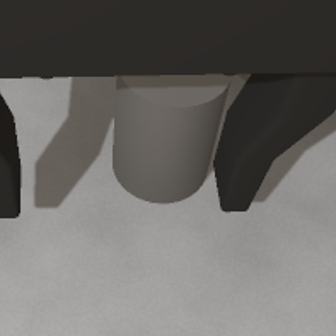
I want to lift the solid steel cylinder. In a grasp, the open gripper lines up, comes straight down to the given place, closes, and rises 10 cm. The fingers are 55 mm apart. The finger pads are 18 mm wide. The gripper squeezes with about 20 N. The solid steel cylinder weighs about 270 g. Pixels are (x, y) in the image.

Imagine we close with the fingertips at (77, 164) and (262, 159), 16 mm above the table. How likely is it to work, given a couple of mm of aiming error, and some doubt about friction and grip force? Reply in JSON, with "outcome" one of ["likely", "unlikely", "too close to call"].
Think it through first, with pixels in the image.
Way in: clear.
The fingers overlap it by 31 mm from their tips.
Width at the pads: 29 mm
Once gripped, the pads press on it about 10° from head-on.
Weight: about 270 g
Center of mass: (166, 117), 10 mm horizontally from the middle of where it's gripped
The pads can hold that.
Answer: {"outcome": "likely"}
